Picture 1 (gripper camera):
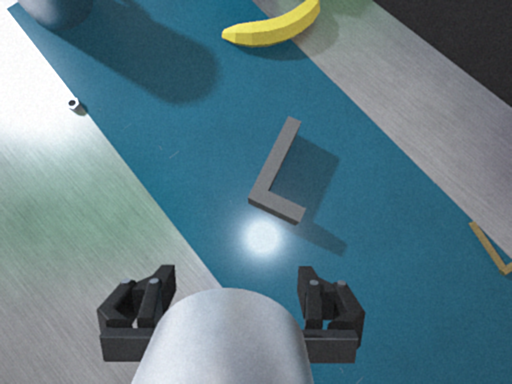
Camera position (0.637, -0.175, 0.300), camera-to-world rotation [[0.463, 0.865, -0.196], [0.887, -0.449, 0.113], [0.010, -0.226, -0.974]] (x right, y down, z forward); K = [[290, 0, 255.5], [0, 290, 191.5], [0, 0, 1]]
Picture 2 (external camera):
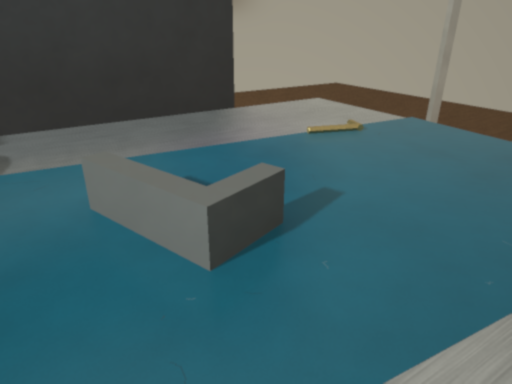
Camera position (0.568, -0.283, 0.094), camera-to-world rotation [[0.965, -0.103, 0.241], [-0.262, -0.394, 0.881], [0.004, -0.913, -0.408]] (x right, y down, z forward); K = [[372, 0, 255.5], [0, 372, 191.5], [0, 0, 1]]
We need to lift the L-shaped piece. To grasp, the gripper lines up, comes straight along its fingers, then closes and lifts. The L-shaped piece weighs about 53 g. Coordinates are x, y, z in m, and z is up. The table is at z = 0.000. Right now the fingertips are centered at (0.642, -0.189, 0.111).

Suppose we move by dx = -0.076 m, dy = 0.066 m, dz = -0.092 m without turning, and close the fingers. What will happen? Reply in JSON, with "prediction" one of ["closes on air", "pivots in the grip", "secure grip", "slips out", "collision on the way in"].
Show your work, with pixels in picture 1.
Open fingertips: (228, 171) and (303, 172)
Their height above the table: 0.019 m
Way in: clear.
The fingers overlap it by 0.018 m from their tips.
Width at the pads: 0.026 m
Once gripped, the pads press on it head-on.
Weight: about 53 g
Center of mass: (276, 176)
The pads can hold that.
Answer: {"prediction": "secure grip"}
